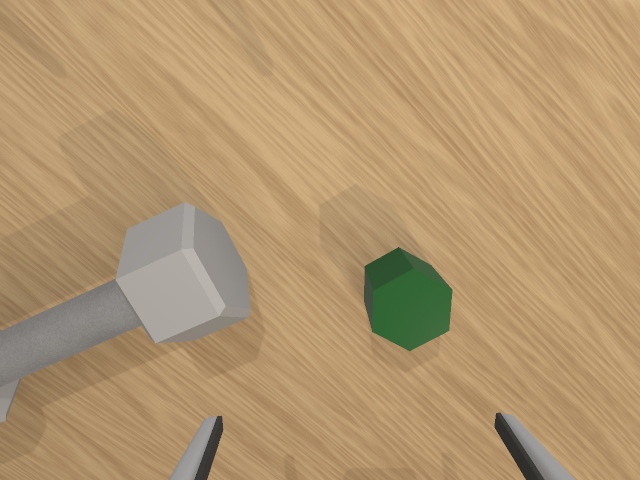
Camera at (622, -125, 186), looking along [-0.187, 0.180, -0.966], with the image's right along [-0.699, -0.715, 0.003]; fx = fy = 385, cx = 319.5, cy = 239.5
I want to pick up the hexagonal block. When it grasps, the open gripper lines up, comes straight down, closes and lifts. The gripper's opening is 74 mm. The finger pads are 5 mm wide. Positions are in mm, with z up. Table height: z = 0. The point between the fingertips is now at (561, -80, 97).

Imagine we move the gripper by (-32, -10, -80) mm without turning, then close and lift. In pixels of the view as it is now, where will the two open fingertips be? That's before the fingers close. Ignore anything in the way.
(326, 330) and (479, 328)

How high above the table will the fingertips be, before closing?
17 mm

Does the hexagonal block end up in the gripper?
No.
